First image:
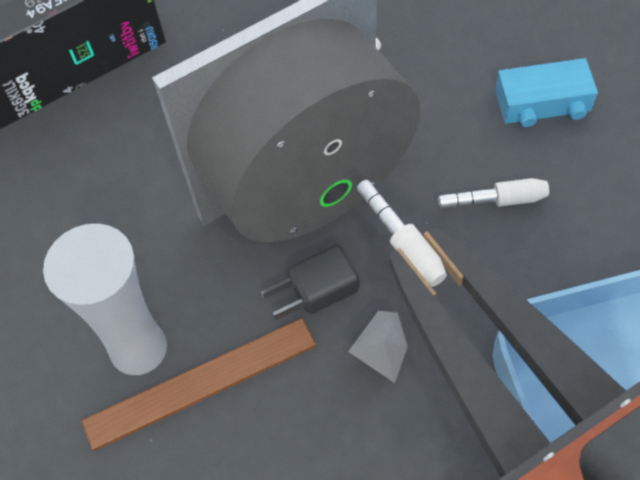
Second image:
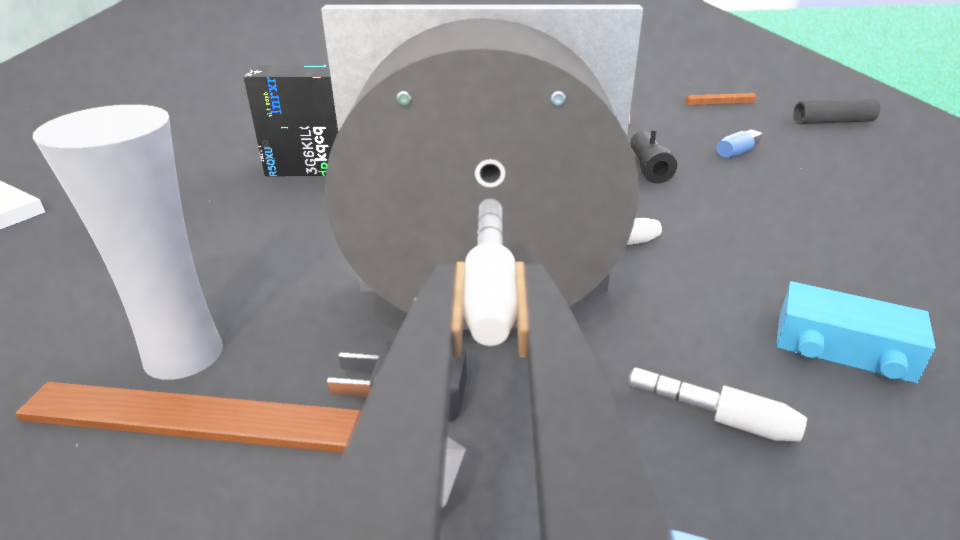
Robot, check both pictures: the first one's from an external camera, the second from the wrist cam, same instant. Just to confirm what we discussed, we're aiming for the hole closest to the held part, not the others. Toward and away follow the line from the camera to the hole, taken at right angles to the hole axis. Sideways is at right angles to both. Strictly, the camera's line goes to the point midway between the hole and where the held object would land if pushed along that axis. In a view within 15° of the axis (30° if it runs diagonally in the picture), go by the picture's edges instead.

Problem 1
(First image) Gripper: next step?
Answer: It's lined up and straight, so slide it straight in.
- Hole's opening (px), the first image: x=332, y=147
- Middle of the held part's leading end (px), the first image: x=361, y=183
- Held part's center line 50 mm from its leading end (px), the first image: x=430, y=269
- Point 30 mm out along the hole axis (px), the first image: x=371, y=195
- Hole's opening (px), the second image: x=490, y=173
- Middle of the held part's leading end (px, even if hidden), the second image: x=490, y=207
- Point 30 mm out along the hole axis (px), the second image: x=490, y=219
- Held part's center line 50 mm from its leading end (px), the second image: x=490, y=314
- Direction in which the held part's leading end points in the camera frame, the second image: [0.00, -0.55, 0.84]
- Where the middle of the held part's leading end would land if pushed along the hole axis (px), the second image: x=490, y=173
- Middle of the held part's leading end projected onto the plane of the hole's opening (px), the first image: x=332, y=147
